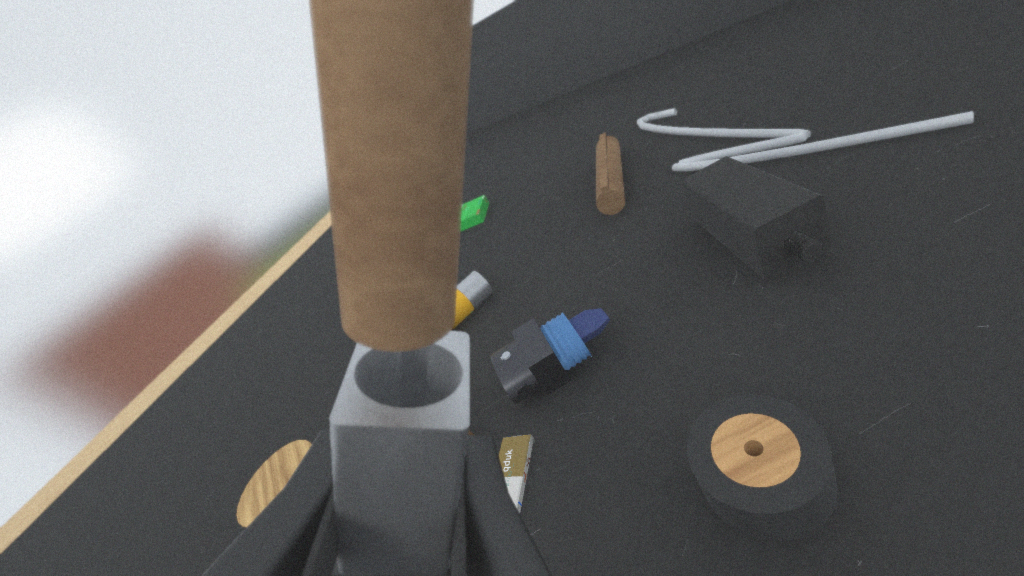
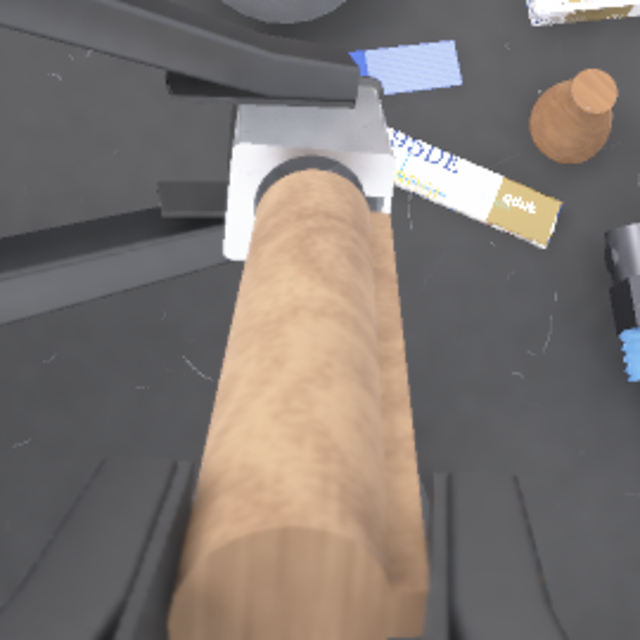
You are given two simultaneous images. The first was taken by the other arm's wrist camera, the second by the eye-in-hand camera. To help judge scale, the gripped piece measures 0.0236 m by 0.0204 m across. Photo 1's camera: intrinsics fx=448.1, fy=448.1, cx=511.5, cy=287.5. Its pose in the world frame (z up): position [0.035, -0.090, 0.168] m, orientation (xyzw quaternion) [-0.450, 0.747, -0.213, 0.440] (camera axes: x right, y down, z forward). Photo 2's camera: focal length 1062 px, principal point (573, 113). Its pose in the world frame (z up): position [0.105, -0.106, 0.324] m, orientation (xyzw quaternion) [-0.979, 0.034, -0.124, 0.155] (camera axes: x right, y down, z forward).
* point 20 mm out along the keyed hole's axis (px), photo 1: (414, 282)
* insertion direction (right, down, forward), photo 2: [-0.25, -0.32, 0.91]
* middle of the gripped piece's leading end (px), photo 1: (399, 316)
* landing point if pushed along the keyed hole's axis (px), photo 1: (397, 369)
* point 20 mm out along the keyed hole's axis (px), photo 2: (313, 252)
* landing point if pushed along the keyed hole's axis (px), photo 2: (311, 195)

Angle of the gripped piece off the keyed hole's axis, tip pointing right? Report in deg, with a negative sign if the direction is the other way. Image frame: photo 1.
2

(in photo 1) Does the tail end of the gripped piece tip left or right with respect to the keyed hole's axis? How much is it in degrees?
left, 2°

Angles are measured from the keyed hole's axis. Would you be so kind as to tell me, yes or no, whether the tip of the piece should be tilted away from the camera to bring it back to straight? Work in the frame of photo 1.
No

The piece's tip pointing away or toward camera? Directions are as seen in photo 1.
away
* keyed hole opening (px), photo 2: (310, 206)
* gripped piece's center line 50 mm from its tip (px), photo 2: (302, 361)
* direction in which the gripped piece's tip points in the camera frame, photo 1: [-0.11, 0.85, 0.52]
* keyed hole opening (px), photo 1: (410, 370)
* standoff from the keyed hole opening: 12.6 mm

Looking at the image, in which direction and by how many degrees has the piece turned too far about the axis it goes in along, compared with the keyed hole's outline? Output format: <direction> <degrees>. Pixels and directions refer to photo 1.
counterclockwise 2

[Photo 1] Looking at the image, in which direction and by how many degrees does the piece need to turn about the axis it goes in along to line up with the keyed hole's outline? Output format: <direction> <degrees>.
clockwise 2
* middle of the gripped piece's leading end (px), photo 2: (313, 223)

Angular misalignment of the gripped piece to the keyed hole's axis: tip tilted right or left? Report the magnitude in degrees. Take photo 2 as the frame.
right, 3°

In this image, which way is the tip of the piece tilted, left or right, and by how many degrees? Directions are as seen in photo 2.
Right, 3 degrees
